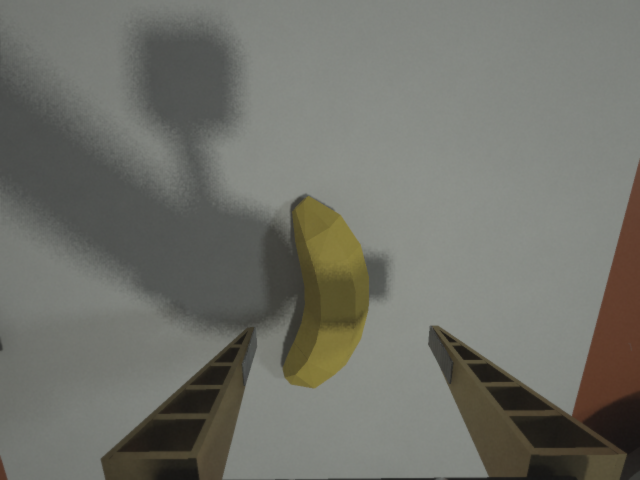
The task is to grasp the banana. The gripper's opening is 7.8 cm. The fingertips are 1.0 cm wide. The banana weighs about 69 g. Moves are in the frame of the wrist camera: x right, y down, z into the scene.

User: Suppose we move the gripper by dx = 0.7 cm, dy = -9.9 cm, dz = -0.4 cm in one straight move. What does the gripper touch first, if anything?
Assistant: Nothing
